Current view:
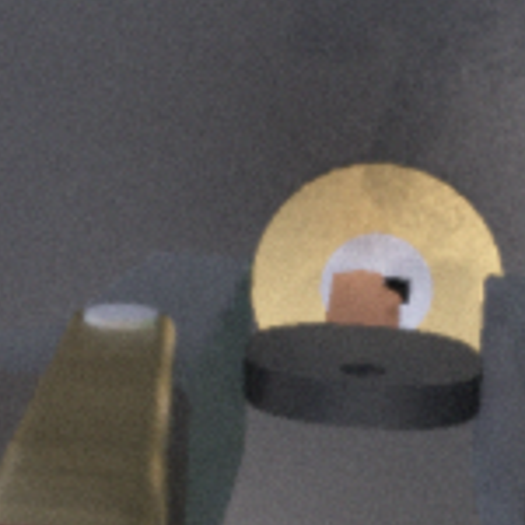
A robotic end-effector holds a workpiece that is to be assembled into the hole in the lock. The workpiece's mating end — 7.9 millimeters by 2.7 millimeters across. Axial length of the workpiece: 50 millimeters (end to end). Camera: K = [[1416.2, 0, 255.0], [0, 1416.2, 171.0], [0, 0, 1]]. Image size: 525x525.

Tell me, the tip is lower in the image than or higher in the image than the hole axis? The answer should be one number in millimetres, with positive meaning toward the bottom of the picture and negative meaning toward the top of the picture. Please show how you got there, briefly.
Tip at (367, 281), hole at (376, 288)
Gap along the axis ≈ 11.8 mm
Pushed straight in, it lands at (368, 263)
Its miss has a component of 24.9 px toward the top of the picture
Scale that way ≈ 7.9 px/mm
Offset = 24.9 / 7.9 = 3.2 mm
Final answer: -3.2

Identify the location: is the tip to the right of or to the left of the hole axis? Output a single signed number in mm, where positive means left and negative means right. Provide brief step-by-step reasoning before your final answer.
Tip at (367, 281), hole at (376, 288)
Gap along the axis ≈ 11.8 mm
Pushed straight in, it lands at (368, 263)
Its miss has a component of 8.3 px left
Scale that way ≈ 8.06 px/mm
Offset = 8.3 / 8.06 = 1.0 mm
Final answer: 1.0

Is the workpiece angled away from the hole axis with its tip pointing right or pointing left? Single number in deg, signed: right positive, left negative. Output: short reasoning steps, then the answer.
Tip at (367, 281)
50 mm back along its center line: (360, 404)
If it were straight, that would be at (361, 403)
The difference has a component of 1.2 px left
At about 12.33 px/mm, that's 1.2 / 12.33 = 0.1 mm
Its back end leans asin(0.1 / 50) = 0° that way
Final answer: 0

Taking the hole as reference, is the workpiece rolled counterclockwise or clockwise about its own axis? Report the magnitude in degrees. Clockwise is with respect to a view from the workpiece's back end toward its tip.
Counterclockwise, 1°
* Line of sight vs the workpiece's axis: 11°
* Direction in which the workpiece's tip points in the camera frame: [0.09, -0.12, 0.99]
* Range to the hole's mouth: 17.8 cm
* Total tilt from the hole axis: 0°
